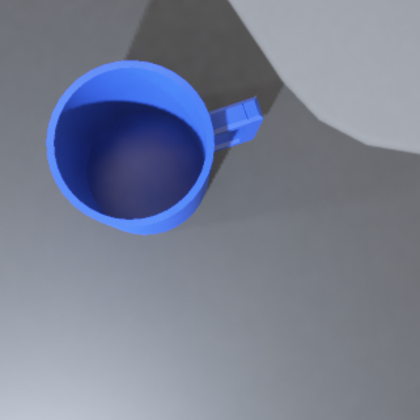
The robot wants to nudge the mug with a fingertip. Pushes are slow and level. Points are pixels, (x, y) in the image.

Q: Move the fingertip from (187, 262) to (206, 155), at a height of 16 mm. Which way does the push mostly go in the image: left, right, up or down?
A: up

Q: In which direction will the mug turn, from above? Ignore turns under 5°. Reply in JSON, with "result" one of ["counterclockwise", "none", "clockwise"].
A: {"result": "counterclockwise"}
